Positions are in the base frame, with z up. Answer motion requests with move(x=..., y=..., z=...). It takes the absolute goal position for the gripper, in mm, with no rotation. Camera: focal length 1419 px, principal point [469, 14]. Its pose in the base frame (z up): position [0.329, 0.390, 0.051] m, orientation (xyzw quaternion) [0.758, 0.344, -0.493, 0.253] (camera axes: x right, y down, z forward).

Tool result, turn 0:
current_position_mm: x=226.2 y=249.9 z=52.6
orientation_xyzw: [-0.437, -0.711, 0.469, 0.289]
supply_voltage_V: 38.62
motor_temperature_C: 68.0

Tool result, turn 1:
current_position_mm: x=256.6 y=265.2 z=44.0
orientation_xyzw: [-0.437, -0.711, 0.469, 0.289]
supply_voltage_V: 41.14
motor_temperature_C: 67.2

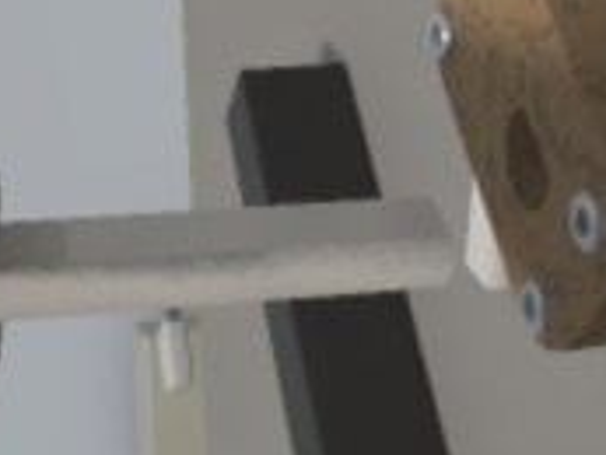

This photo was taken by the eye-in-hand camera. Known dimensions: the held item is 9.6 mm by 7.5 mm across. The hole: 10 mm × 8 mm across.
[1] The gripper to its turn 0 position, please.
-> move(x=226.2, y=249.9, z=52.6)
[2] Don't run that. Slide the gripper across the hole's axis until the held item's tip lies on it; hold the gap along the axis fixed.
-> move(x=258.8, y=282.6, z=44.0)
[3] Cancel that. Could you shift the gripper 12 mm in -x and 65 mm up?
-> move(x=244.6, y=265.2, z=109.0)
